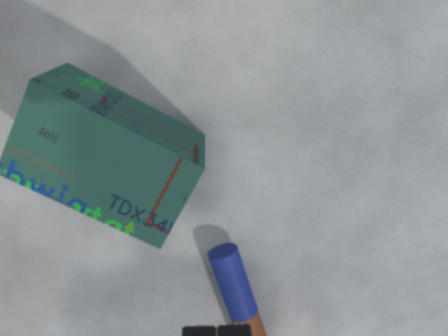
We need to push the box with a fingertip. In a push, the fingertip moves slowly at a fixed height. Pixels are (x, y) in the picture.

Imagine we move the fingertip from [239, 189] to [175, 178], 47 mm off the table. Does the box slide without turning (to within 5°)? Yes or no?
Yes
